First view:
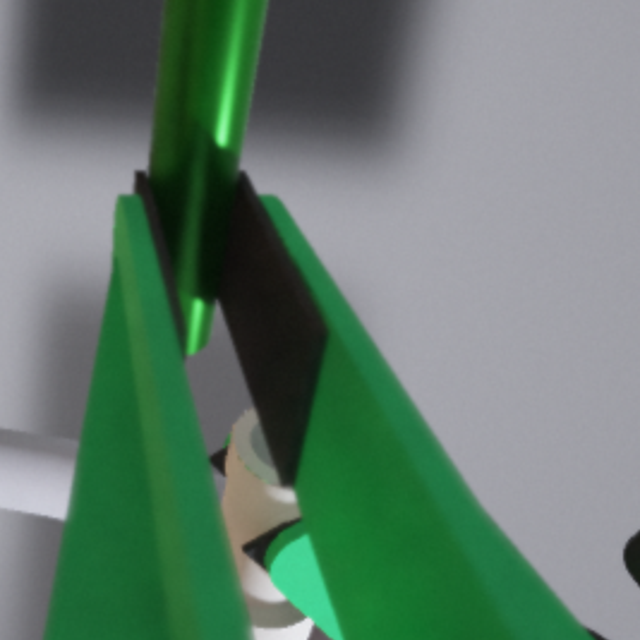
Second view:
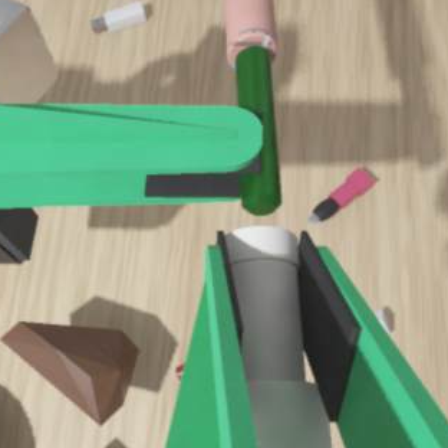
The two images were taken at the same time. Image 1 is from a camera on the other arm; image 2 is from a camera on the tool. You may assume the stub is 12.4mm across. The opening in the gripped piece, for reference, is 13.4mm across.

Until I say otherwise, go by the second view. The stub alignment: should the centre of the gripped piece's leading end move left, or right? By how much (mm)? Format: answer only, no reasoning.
Right, 2.0 mm
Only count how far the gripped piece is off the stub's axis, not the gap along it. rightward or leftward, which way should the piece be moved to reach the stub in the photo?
rightward
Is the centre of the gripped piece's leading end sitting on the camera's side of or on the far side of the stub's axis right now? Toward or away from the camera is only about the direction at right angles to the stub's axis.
Camera's side
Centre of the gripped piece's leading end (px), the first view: (289, 444)
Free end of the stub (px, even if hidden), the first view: (170, 338)
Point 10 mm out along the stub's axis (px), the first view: (164, 383)
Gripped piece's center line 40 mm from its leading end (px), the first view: (252, 579)
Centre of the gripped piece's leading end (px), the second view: (256, 242)
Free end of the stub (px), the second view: (262, 209)
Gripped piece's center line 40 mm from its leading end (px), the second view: (266, 410)
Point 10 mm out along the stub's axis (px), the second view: (264, 239)
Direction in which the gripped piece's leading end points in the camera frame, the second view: [0.01, -0.94, 0.34]
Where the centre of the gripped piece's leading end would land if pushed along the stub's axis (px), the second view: (252, 170)
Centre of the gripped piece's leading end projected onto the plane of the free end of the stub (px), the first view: (314, 354)
